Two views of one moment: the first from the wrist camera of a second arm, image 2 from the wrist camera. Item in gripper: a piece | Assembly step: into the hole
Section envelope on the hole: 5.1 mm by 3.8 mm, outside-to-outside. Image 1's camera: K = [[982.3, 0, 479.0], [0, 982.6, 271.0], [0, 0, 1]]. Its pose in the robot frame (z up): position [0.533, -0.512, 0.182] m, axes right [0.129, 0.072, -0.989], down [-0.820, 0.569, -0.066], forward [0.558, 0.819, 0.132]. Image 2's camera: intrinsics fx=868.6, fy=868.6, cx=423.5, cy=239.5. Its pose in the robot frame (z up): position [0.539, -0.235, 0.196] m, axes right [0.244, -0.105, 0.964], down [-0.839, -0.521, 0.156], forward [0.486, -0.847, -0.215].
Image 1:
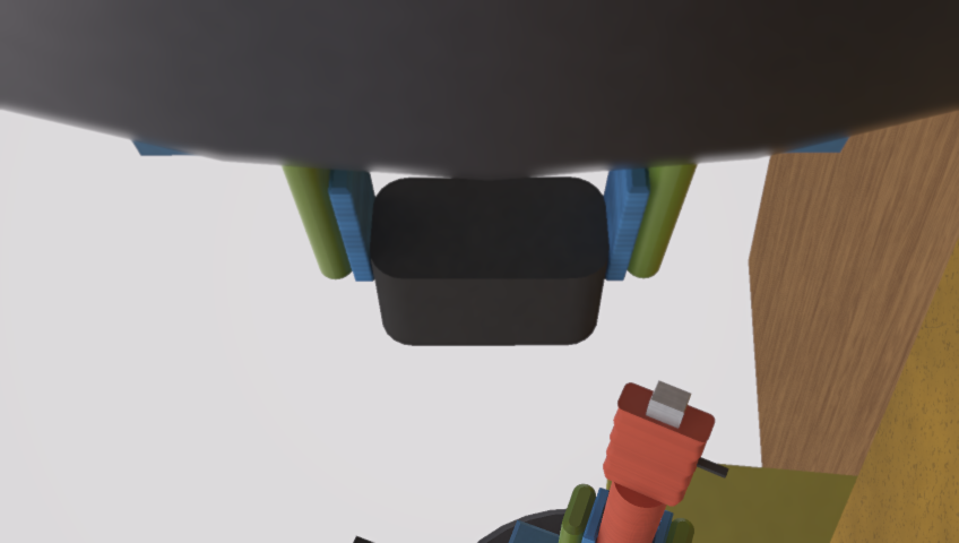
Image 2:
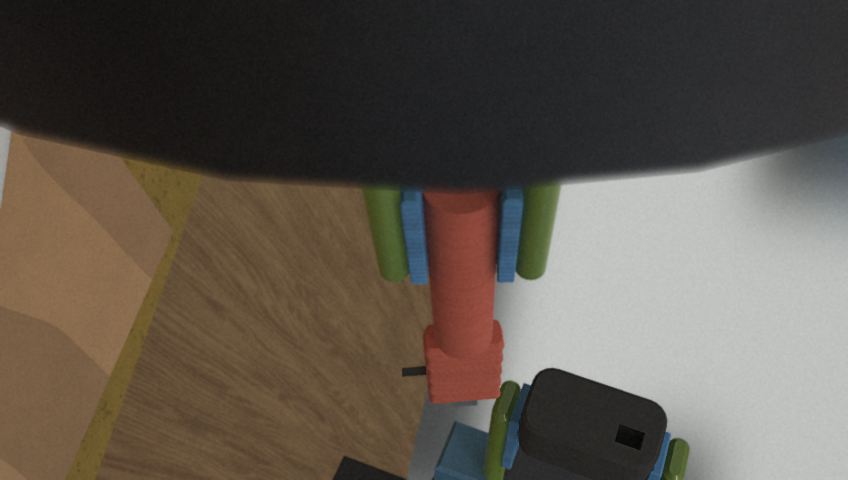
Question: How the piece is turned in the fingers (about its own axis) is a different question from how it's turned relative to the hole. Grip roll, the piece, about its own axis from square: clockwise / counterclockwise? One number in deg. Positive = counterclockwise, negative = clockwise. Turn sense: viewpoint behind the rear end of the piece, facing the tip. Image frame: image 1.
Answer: 4.4

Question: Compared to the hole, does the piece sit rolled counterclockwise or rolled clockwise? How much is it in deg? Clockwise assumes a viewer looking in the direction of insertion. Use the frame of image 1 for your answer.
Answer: counterclockwise, 25.2 degrees

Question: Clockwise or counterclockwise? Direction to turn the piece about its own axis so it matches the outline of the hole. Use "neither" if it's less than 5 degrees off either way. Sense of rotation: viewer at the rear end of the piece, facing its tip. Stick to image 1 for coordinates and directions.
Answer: clockwise

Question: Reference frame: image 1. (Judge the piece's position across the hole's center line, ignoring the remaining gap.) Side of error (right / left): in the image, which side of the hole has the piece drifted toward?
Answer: Right

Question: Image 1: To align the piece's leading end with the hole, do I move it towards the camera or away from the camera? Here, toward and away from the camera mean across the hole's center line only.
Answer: away

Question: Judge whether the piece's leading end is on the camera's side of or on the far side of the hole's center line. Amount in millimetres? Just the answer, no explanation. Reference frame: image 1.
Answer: camera's side, 3.1 mm

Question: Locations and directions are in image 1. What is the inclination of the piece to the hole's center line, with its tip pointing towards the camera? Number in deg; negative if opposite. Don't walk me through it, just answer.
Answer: 0.0

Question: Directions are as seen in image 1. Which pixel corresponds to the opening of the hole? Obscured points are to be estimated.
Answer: (431, 311)

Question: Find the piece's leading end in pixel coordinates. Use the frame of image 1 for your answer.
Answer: (671, 396)

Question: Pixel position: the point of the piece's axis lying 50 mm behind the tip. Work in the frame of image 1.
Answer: (628, 526)

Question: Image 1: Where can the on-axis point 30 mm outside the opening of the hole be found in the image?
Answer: (441, 413)

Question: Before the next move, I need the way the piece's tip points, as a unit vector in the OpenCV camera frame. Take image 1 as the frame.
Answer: [-0.01, -0.56, -0.83]

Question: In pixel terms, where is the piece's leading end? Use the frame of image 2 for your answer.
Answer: (464, 398)

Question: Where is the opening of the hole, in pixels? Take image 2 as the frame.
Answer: (629, 437)

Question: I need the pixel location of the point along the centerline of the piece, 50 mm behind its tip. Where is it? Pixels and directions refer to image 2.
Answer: (462, 273)

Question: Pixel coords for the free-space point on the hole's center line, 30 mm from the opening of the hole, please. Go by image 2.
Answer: (658, 380)

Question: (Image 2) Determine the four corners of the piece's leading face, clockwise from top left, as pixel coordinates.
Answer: (451, 390), (475, 388), (477, 405), (452, 407)

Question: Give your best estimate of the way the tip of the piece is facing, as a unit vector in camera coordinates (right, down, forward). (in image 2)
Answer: [0.05, 0.51, 0.86]

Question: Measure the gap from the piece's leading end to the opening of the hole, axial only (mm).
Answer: 10.1 mm

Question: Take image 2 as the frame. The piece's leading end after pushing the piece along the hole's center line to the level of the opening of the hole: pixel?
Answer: (464, 415)

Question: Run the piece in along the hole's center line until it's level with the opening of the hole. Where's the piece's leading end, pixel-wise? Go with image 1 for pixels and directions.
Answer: (683, 359)
